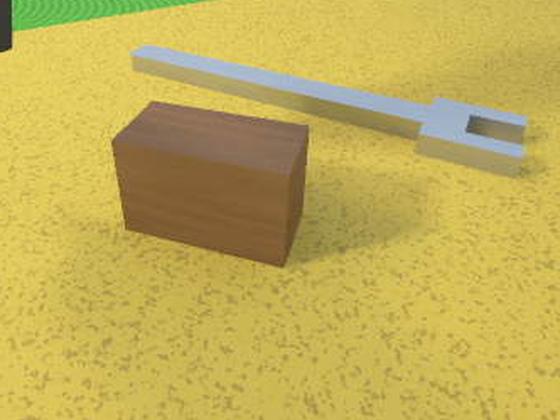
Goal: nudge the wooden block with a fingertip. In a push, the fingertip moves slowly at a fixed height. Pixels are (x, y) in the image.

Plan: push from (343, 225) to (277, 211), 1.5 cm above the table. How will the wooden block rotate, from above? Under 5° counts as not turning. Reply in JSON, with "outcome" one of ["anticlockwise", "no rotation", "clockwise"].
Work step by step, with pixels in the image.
In the image, it goes mostly left.
The center of mass is at (214, 179). Projected to the push's height, it's at (215, 199).
The push's line passes through the center of mass.
Pushing left, through the center of mass, slides it with almost no turn.
Answer: {"outcome": "no rotation"}
